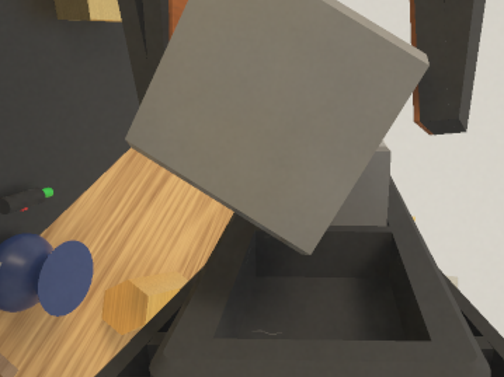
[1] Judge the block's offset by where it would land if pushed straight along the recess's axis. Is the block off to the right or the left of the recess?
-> It's off to the left.

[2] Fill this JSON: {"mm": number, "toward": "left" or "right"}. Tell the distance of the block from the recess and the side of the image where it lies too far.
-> {"mm": 9.9, "toward": "left"}

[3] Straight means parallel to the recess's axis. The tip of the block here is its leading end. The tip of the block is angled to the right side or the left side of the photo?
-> It is angled to the left side.

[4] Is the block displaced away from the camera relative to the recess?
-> Yes

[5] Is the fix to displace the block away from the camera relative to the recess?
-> No
